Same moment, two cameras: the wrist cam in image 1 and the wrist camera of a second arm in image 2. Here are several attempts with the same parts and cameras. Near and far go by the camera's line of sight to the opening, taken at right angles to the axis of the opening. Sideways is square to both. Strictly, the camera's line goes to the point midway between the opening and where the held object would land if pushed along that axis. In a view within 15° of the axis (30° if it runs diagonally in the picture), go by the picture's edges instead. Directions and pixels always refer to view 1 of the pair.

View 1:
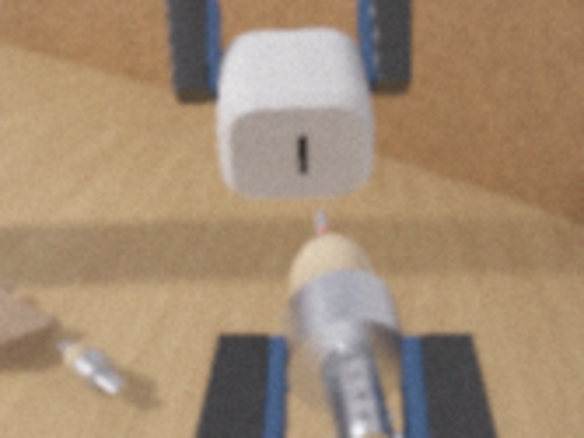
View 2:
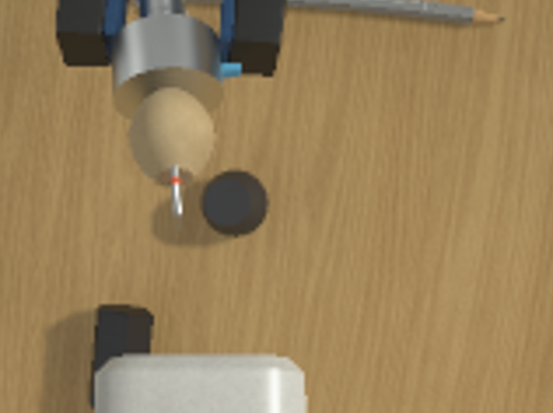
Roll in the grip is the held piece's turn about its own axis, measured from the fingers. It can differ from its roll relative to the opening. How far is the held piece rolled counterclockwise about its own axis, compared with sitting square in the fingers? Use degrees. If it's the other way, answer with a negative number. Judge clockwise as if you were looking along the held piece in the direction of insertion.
0

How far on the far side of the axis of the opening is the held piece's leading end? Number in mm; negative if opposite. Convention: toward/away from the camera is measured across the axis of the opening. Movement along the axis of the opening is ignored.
0

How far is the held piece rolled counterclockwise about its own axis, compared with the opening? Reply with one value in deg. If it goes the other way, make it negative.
0

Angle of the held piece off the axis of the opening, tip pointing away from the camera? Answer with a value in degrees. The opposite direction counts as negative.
-1
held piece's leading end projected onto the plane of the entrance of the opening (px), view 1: (313, 155)
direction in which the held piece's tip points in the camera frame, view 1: [-0.12, -0.69, 0.72]

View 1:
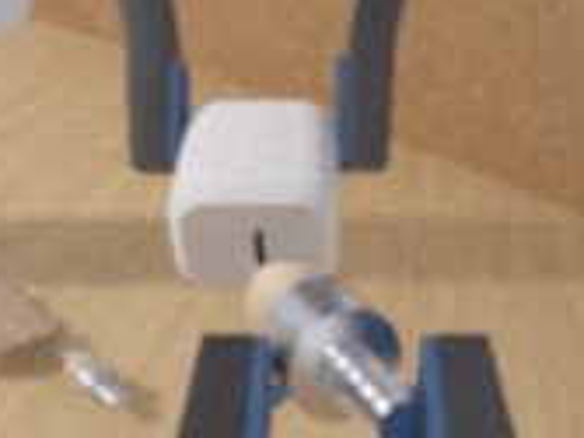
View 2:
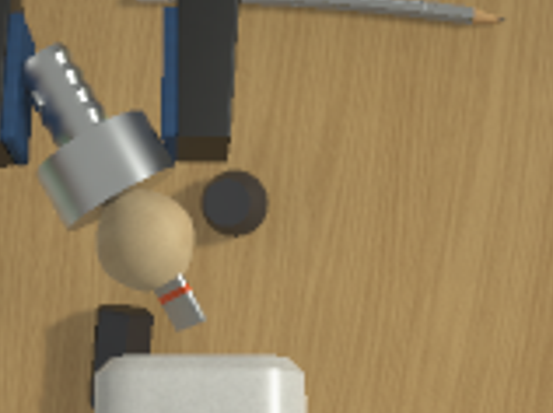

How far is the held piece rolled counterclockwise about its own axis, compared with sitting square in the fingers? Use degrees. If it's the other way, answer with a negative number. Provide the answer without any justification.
30

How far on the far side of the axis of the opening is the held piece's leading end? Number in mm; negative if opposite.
0

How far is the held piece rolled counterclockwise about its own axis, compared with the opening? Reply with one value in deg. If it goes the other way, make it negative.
26

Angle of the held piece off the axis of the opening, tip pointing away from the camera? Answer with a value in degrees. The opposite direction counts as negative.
18
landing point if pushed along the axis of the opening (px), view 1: (259, 248)
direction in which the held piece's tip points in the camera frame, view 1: [-0.46, -0.45, 0.76]

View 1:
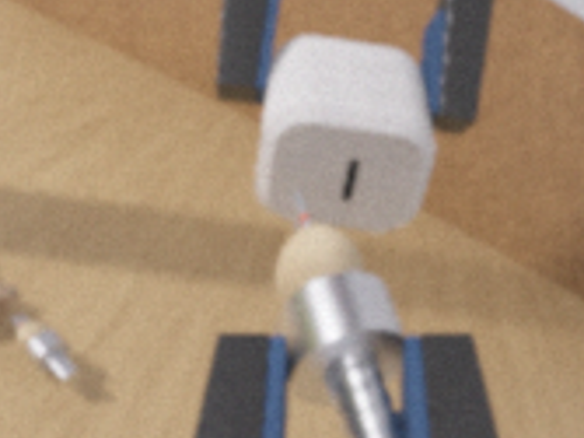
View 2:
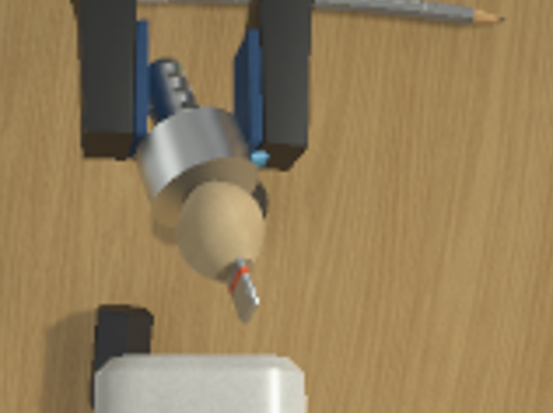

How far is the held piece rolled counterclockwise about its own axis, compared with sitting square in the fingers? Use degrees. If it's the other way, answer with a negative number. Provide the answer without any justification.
-2

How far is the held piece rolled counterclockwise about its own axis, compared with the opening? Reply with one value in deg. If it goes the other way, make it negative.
10

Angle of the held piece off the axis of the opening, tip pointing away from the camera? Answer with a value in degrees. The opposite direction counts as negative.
-12
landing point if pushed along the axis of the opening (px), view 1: (298, 180)
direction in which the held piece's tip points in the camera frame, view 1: [-0.26, -0.79, 0.56]

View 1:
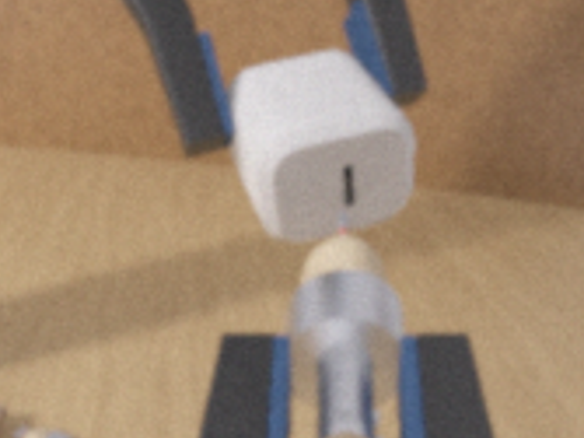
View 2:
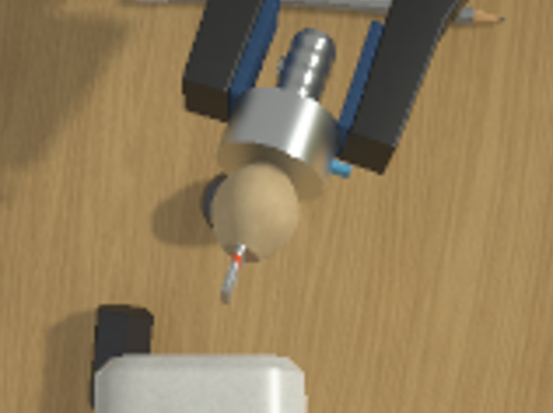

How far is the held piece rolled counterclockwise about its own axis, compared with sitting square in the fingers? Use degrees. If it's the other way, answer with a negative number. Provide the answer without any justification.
0

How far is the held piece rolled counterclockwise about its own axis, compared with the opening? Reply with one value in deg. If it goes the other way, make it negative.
-3
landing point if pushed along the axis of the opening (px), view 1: (323, 197)
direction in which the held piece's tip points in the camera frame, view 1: [0.02, -0.68, 0.73]
